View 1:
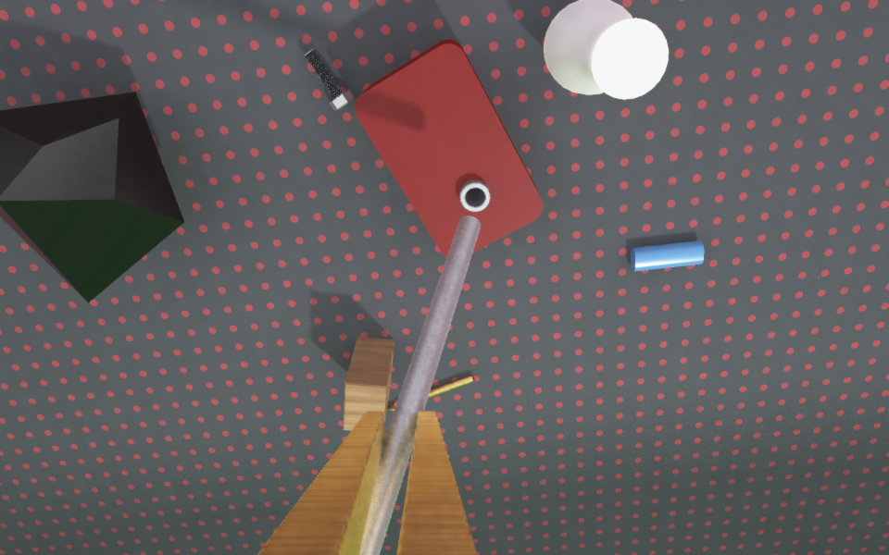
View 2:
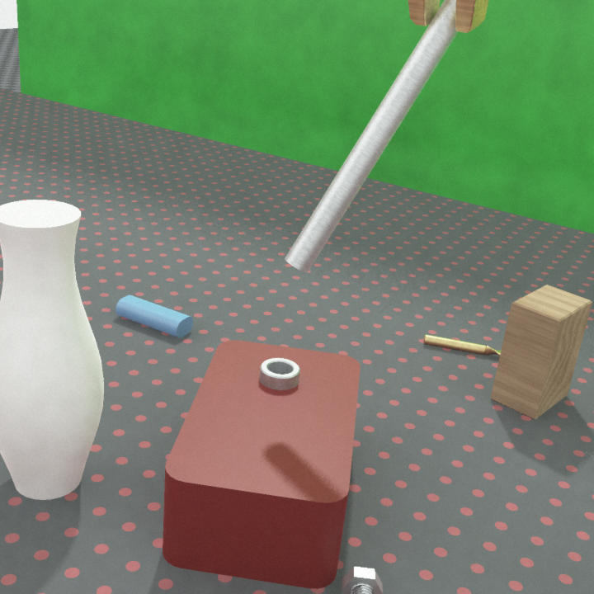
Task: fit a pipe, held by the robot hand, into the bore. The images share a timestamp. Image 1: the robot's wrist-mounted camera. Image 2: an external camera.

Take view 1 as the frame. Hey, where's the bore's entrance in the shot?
(475, 197)
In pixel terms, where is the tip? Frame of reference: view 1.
(470, 223)
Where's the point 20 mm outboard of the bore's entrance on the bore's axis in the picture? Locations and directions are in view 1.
(477, 213)
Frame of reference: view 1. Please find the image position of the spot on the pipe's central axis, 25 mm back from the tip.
(453, 275)
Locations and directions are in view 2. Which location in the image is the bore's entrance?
(280, 367)
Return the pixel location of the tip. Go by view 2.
(296, 265)
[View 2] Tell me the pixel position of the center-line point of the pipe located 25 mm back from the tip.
(340, 193)
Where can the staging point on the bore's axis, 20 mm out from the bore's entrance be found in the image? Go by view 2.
(285, 310)
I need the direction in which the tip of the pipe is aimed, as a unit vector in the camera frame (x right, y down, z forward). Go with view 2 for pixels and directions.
[-0.52, 0.83, 0.18]
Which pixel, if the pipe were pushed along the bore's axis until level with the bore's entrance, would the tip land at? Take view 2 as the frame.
(285, 373)
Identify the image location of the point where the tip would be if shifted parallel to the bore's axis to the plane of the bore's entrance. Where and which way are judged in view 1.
(467, 193)
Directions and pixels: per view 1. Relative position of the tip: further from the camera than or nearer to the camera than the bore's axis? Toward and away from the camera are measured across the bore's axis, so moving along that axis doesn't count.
Nearer
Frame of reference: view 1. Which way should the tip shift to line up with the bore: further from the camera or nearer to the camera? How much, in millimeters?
Further, 2 mm
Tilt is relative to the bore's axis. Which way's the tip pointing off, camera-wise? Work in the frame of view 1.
Toward the camera.
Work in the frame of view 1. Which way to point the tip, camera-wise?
Away from the camera.
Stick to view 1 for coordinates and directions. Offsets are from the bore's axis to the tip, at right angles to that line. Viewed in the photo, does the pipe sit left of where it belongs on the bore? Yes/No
Yes
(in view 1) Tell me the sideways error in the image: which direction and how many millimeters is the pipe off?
Left, 3 mm
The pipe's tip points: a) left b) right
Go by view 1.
b
